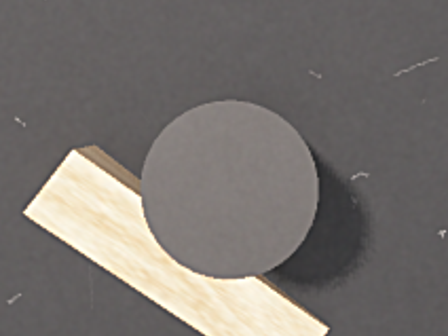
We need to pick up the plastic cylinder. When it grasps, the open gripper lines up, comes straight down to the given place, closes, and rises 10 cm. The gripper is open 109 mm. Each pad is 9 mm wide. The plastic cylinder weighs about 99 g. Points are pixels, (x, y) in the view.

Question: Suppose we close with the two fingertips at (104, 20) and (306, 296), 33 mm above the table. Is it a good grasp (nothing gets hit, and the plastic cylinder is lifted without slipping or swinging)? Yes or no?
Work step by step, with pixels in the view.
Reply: Way in: clear.
The fingers overlap it by 44 mm from their tips.
Width at the pads: 41 mm
Once gripped, the pads press on it about 5° from head-on.
Weight: about 99 g
Center of mass: (237, 171), 6 mm horizontally from the middle of where it's gripped
The pads can hold that.
Answer: Yes
